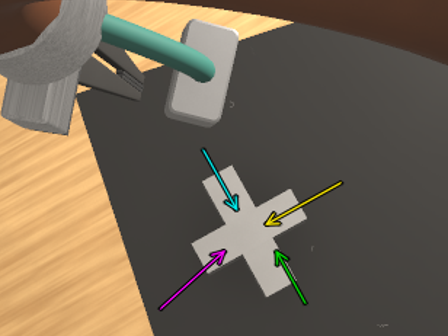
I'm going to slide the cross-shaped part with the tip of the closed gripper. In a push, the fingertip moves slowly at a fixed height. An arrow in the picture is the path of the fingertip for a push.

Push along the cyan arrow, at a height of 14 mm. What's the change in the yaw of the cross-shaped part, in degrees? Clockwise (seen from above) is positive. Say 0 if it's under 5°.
0
